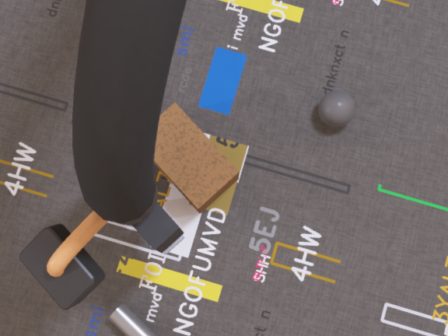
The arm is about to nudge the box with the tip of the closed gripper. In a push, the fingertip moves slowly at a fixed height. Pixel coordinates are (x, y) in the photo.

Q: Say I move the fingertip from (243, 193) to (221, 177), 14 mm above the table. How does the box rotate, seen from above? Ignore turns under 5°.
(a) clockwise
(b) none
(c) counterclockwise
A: b
